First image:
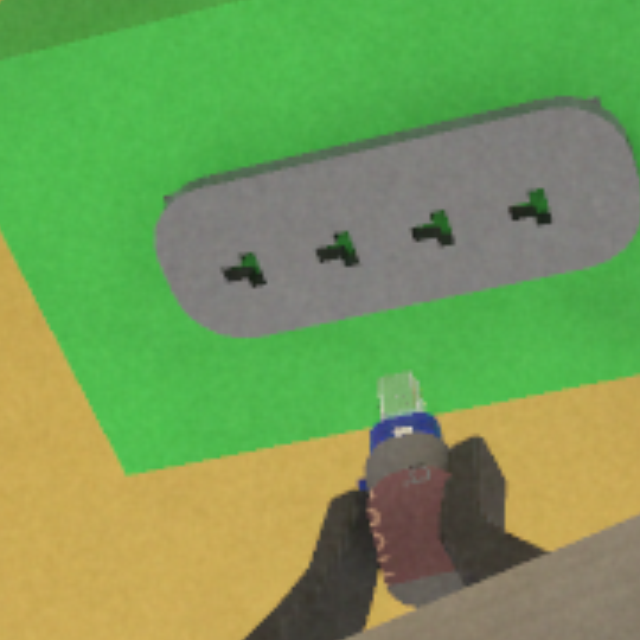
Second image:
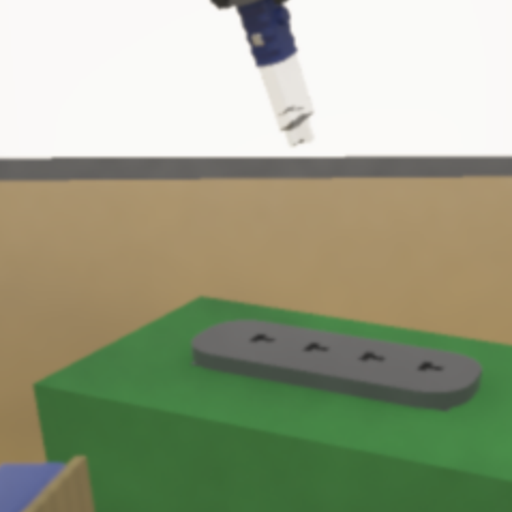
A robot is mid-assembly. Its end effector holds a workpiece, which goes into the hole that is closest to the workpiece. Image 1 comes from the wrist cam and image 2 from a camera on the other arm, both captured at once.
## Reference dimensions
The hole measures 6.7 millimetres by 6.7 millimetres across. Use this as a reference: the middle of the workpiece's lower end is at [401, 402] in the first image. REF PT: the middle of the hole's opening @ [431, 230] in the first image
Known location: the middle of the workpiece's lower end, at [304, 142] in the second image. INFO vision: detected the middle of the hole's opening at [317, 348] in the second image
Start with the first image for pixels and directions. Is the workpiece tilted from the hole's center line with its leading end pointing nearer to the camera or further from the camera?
further

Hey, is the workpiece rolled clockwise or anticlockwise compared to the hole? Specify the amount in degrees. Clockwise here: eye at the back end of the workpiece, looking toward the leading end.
Unclear from this view: probably between 29° clockwise and 1° clockwise. I'd look again from closer, or from another side.

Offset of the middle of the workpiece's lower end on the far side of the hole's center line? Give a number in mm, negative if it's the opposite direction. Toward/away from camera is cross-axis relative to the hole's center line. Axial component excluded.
-3

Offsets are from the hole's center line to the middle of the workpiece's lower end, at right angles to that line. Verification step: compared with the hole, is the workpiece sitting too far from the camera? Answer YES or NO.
NO

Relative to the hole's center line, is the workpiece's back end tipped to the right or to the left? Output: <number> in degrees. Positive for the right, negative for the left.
6

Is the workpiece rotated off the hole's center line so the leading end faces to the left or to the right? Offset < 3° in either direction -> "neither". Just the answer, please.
left
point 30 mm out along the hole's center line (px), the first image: [415, 323]
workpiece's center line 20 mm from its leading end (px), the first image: [409, 454]
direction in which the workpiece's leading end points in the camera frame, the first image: [-0.14, -0.30, 0.94]
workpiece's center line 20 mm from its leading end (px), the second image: [277, 60]
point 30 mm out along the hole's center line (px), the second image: [315, 242]
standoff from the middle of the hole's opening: 56 mm
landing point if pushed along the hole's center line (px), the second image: [308, 350]
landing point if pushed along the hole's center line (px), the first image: [433, 213]
